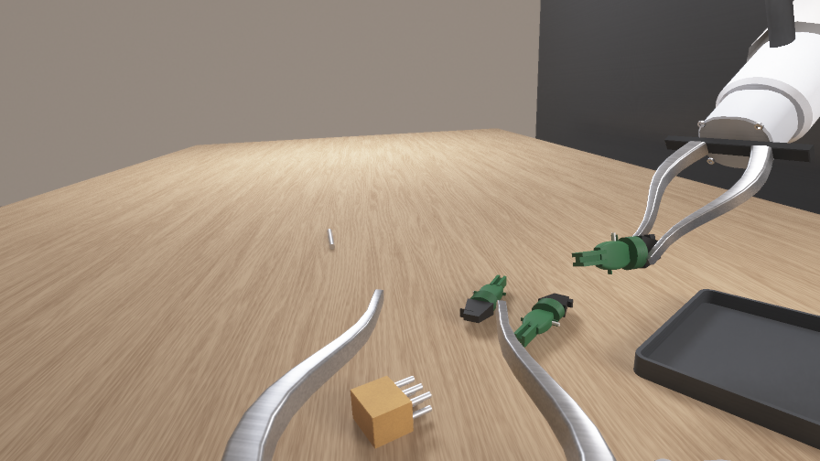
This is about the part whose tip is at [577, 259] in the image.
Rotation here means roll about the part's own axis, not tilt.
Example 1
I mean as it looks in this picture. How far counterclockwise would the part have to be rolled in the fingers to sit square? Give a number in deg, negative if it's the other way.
-19
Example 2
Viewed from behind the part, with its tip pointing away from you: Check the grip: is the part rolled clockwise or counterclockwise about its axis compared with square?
clockwise
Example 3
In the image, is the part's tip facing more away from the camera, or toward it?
toward
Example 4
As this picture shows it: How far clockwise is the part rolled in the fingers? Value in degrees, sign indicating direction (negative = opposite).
-19
